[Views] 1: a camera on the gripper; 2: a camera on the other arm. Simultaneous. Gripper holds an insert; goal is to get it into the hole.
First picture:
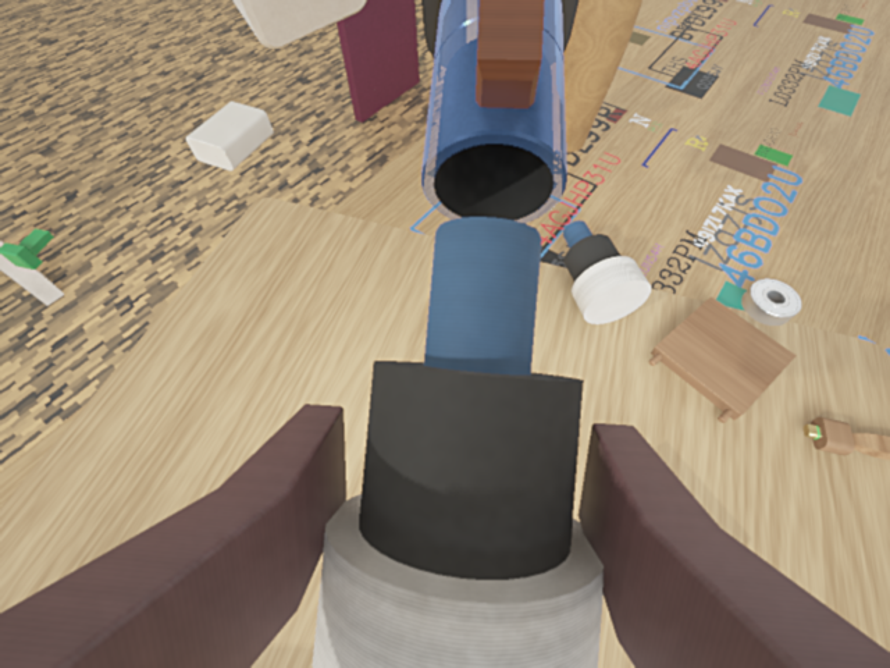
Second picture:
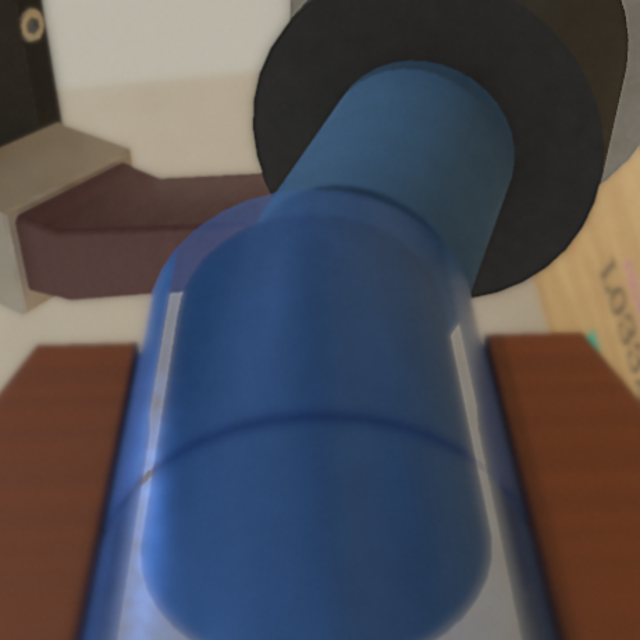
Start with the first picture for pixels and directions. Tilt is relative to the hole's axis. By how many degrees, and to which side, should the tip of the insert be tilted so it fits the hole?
2° to the left

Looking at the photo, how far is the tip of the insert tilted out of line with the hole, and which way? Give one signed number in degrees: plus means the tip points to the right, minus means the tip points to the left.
2°

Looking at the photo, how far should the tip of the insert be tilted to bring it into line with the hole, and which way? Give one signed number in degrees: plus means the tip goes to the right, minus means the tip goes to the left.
-2°

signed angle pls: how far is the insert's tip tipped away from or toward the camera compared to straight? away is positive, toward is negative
-19°

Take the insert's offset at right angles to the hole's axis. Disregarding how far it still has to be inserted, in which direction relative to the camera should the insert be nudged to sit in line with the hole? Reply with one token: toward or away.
toward

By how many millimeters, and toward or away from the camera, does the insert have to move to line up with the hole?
3.1 mm toward the camera.

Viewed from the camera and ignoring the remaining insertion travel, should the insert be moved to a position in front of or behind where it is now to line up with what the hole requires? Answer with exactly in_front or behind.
in_front
